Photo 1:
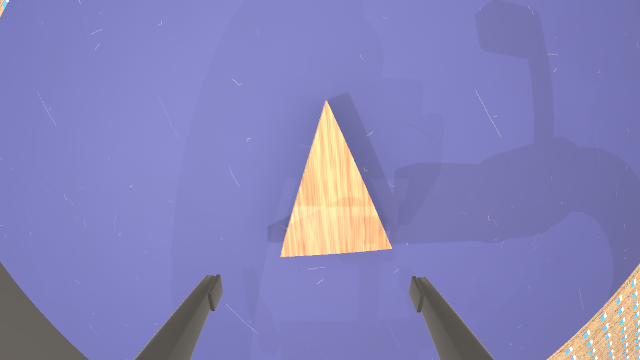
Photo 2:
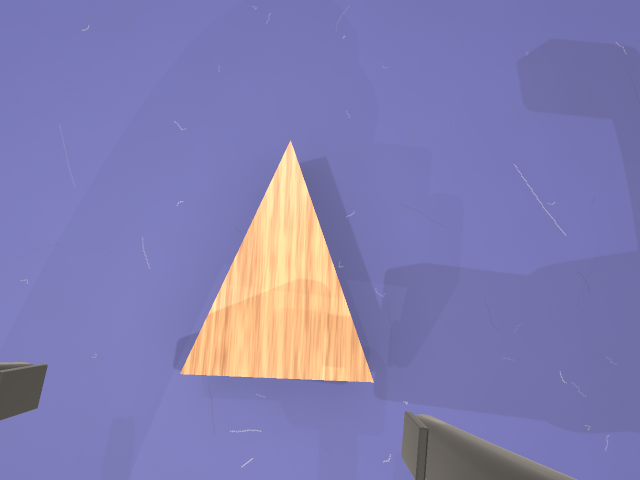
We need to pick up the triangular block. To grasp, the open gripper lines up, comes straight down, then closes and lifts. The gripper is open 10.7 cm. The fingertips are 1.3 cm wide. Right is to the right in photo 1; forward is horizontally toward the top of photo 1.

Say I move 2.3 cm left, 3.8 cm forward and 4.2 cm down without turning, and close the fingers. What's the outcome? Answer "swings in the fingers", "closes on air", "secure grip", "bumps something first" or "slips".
bumps something first

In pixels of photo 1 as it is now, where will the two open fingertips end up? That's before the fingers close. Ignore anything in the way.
(200, 197) and (364, 199)

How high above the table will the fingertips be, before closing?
1.3 cm

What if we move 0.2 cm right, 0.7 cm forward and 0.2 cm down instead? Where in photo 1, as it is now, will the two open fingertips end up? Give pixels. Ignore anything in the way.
(223, 272) and (413, 273)

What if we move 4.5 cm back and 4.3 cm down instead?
(245, 302) and (388, 303)

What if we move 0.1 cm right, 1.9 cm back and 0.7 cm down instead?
(230, 302) and (404, 303)

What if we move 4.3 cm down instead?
(238, 249) and (394, 251)

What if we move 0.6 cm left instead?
(212, 282) and (400, 285)

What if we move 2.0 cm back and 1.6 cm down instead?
(232, 296) and (399, 298)

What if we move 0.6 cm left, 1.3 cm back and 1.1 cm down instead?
(219, 290) and (393, 293)
